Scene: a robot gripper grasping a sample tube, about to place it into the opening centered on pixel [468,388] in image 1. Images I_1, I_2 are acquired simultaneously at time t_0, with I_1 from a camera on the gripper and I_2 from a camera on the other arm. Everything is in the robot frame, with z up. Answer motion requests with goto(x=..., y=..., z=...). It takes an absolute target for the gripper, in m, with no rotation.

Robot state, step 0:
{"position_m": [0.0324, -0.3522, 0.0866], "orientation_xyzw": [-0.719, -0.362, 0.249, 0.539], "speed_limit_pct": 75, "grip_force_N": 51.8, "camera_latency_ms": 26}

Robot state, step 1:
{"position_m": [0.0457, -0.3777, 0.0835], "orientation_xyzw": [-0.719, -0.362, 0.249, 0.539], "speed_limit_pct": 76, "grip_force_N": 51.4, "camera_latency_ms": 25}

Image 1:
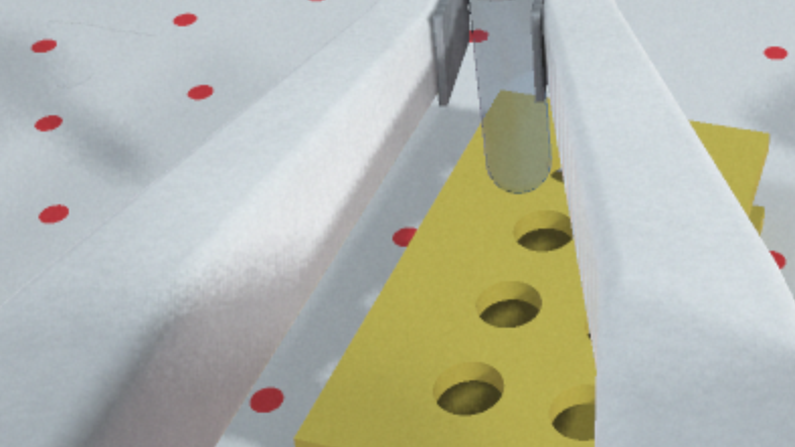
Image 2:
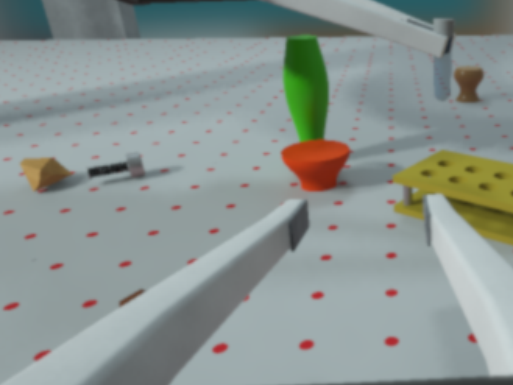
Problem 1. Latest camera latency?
25 ms
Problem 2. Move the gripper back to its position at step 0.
goto(x=0.0324, y=-0.3522, z=0.0866)
